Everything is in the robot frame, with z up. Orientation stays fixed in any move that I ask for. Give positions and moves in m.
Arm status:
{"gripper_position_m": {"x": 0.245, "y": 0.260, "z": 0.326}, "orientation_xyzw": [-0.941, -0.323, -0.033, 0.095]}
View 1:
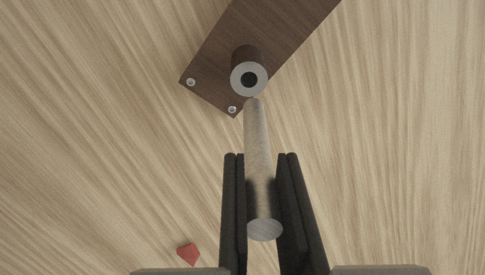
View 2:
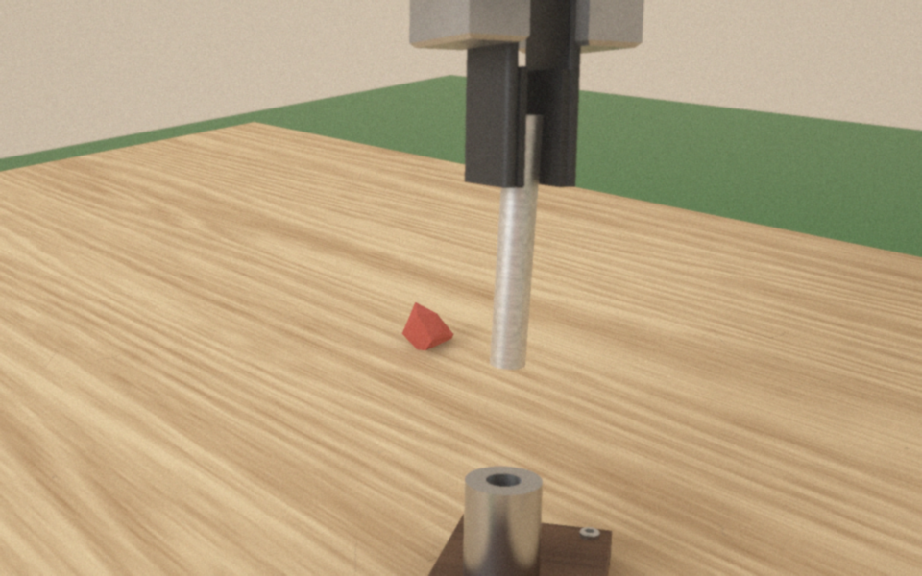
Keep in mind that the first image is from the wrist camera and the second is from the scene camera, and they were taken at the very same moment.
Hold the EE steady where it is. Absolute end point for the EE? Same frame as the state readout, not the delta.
{"x": 0.245, "y": 0.260, "z": 0.326}
